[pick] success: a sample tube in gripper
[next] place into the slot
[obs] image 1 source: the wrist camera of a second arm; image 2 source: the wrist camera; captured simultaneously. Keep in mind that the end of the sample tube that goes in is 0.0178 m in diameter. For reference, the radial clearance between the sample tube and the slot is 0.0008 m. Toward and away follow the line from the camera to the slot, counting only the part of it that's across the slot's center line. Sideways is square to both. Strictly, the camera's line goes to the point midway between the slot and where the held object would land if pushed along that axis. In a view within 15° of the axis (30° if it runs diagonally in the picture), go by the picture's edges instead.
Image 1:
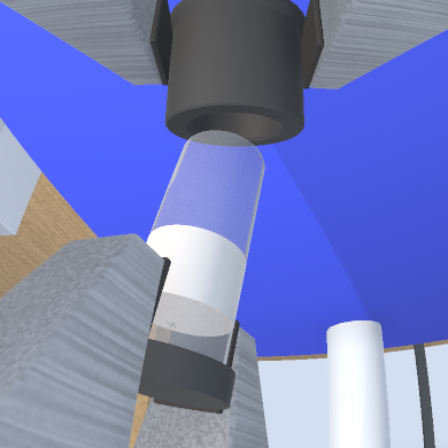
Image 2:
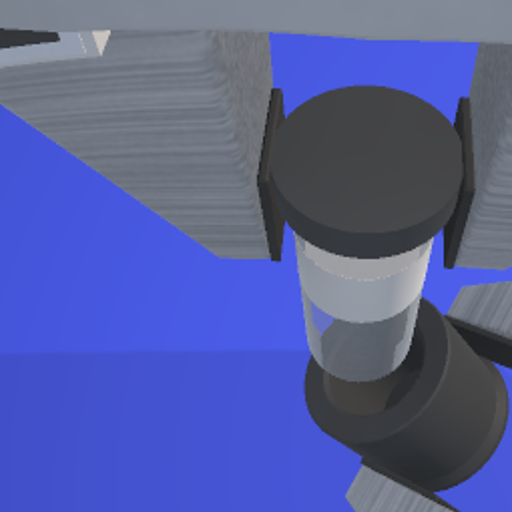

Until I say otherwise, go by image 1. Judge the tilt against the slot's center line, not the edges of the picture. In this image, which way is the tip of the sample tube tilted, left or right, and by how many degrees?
Right, 10.7 degrees
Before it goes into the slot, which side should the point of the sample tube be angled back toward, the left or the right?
It should be angled back toward the left.
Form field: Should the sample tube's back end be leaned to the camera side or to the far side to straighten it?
The back end should be leaned 30.9° to the far side.
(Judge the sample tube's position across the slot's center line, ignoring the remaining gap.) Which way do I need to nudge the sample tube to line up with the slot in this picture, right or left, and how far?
Right, 2.1 mm
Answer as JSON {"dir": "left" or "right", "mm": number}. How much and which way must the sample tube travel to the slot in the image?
{"dir": "right", "mm": 2.1}
